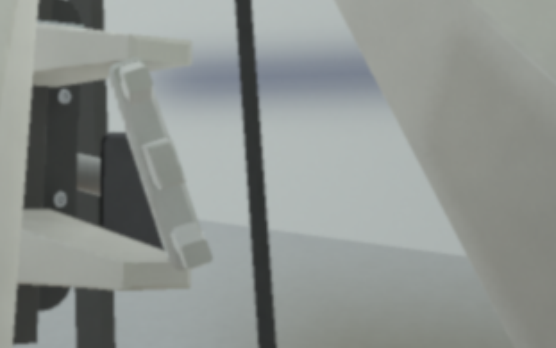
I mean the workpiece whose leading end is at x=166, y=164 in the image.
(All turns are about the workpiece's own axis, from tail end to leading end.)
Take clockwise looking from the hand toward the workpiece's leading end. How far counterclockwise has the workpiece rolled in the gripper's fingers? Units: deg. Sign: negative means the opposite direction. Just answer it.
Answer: -20
